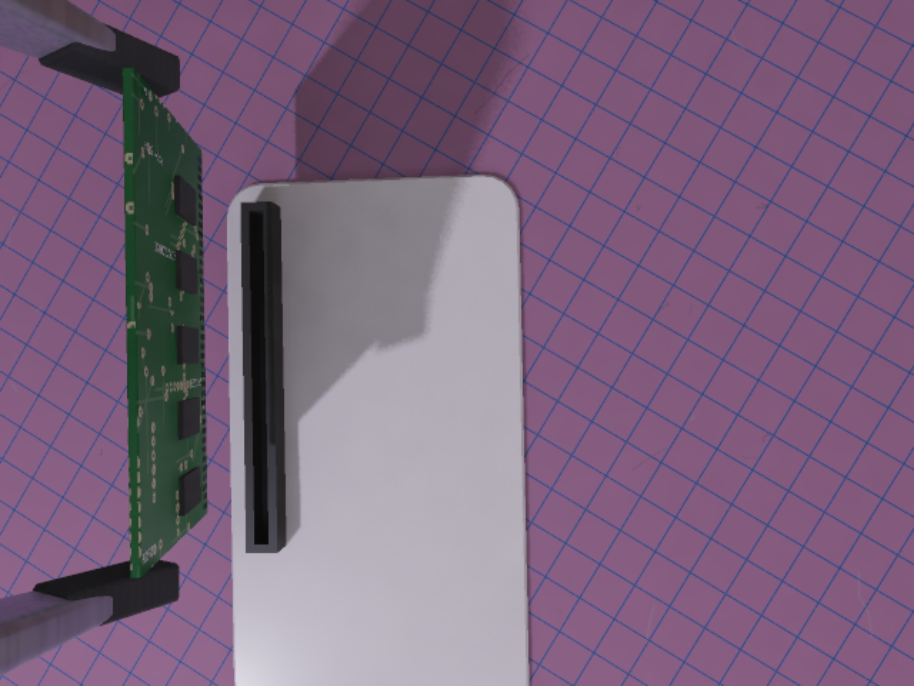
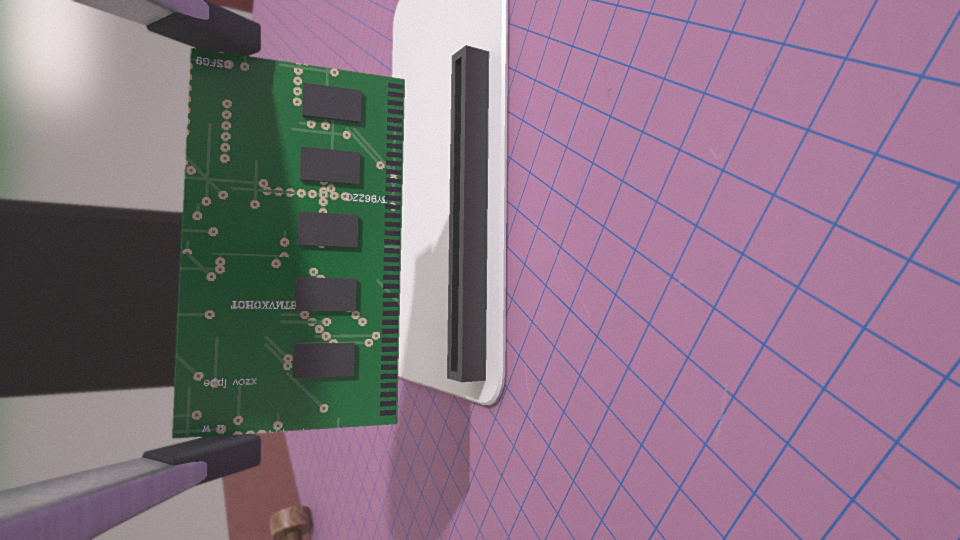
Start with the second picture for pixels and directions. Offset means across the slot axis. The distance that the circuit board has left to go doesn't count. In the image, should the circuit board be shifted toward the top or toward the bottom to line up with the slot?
Toward the top
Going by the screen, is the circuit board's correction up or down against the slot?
The correction is up on the screen.
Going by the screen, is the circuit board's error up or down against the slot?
The error is down on the screen.
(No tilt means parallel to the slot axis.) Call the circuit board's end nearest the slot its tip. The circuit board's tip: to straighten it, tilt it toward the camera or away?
Away, by 11°.
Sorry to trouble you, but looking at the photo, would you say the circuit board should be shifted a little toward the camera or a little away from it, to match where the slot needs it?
away
